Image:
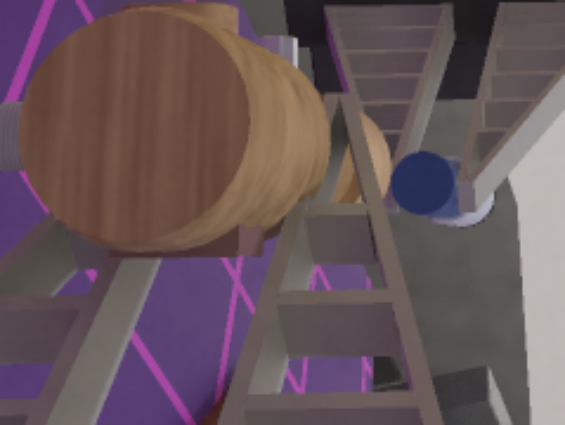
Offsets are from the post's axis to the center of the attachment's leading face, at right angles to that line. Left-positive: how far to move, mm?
-2.8 mm
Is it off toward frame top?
No
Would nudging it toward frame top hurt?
No
